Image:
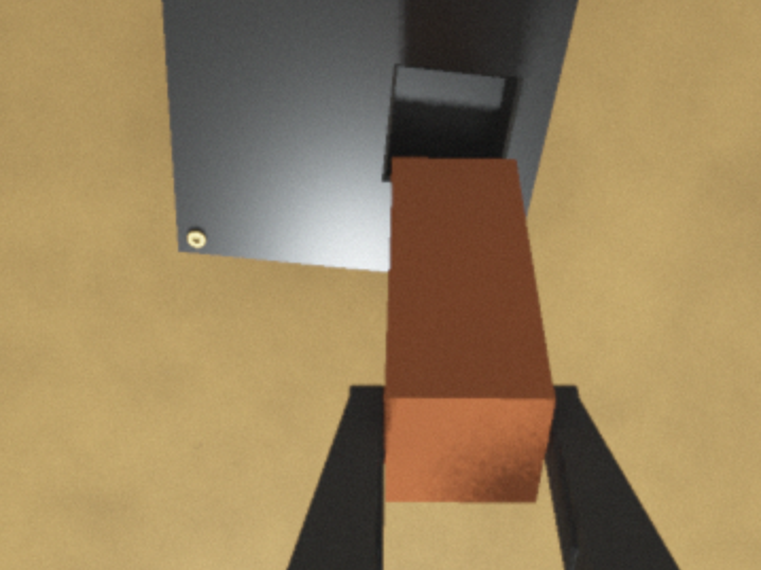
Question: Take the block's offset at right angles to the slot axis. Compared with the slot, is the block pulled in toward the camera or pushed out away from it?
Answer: Pushed out
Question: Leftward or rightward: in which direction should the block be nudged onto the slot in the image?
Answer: Rightward
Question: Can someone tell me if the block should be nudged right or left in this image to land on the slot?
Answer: It should be nudged right.
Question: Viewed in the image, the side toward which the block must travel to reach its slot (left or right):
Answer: Right
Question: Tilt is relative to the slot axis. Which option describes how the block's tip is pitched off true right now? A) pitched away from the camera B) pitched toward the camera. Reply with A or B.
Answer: B
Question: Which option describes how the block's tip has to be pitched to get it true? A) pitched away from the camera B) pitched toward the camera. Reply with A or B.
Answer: A
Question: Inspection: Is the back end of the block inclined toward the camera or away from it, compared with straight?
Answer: The back end is inclined 3° away from the camera.
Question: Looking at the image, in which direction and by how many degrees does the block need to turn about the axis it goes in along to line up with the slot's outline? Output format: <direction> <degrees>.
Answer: clockwise 6
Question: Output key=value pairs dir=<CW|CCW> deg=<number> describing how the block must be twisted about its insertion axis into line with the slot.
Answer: dir=CW deg=6
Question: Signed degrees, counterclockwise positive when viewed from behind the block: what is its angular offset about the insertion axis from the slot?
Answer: +6
